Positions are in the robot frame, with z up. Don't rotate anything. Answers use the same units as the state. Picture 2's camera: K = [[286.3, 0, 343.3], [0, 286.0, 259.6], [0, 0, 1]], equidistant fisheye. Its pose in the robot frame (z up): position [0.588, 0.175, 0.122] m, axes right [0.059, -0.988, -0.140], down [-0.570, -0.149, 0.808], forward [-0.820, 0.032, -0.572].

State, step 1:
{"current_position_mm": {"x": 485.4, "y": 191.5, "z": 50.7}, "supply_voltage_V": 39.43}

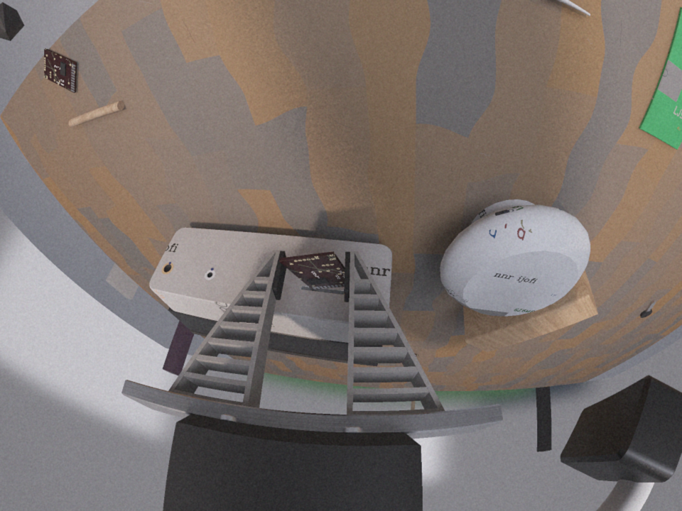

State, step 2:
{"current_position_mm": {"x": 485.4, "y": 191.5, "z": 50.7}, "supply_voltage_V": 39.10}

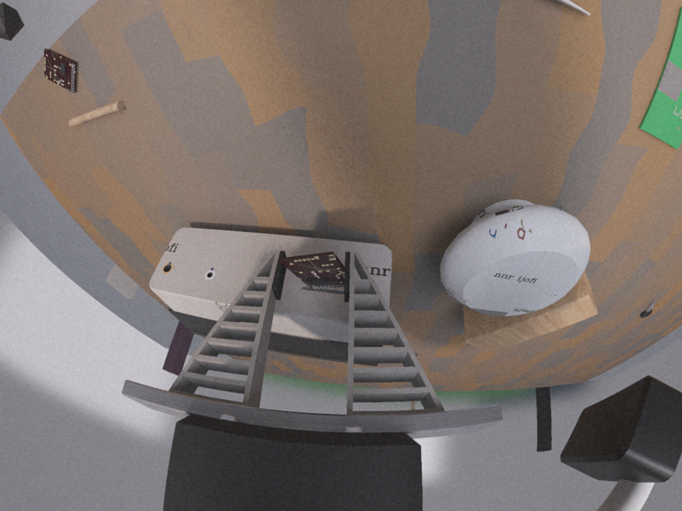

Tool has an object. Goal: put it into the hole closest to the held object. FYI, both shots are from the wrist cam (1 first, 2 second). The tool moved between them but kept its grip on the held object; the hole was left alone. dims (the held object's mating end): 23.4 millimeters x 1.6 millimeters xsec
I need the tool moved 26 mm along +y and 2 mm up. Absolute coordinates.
{"x": 485.4, "y": 217.5, "z": 52.7}

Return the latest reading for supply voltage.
39.10 V
